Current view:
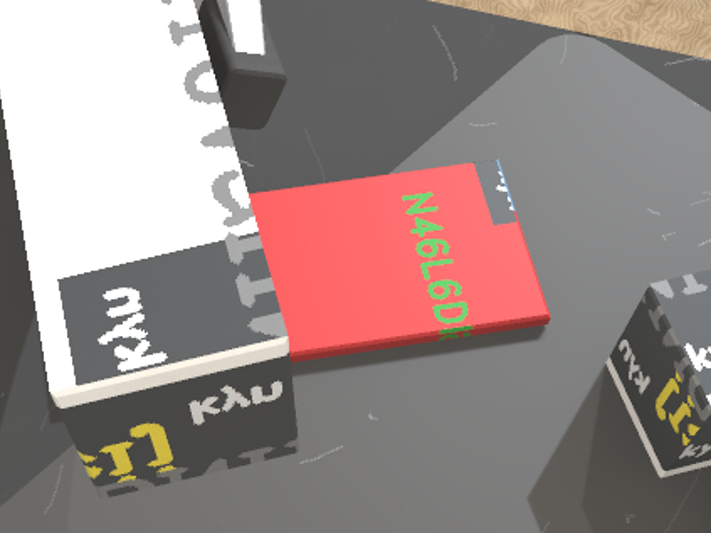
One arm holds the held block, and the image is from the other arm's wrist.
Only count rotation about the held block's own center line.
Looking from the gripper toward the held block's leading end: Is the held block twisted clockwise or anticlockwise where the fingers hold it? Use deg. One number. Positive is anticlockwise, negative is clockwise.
-26

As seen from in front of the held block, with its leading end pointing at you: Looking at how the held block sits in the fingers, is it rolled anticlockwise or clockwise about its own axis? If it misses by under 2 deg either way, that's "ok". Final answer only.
Anticlockwise

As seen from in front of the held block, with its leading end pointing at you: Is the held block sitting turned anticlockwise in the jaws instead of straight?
Yes

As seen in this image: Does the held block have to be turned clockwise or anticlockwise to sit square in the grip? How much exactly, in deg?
Clockwise, 26 deg
